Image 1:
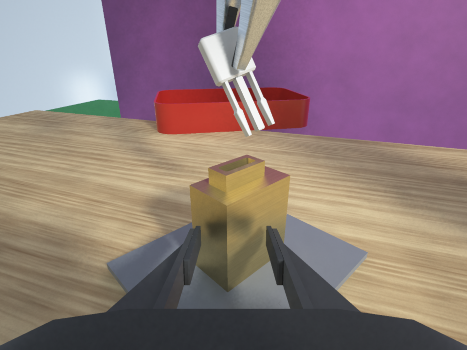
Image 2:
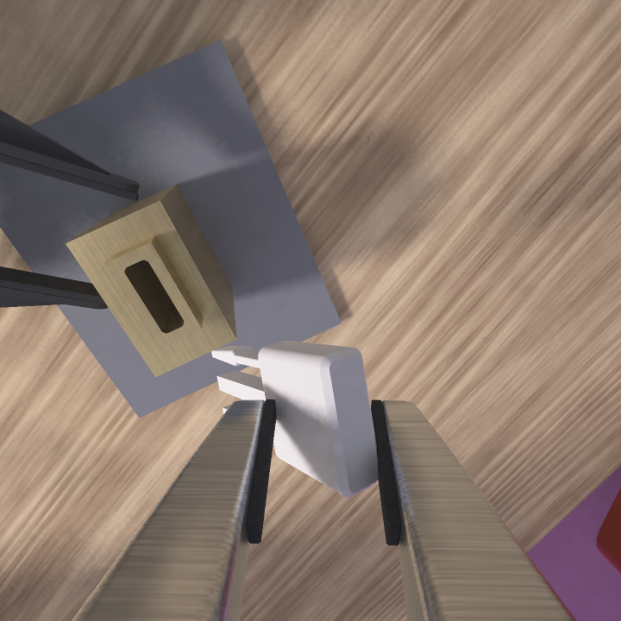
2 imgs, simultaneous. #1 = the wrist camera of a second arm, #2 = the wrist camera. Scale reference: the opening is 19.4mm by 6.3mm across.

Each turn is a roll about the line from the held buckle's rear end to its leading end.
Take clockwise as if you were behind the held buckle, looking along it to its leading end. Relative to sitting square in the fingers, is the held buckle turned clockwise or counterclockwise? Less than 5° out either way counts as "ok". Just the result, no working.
Counterclockwise
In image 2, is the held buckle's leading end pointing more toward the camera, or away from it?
Away
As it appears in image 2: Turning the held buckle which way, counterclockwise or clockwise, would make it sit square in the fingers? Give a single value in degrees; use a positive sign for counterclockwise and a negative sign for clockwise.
-11
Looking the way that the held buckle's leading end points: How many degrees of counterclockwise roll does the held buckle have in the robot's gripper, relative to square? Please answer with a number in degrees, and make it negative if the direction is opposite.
11
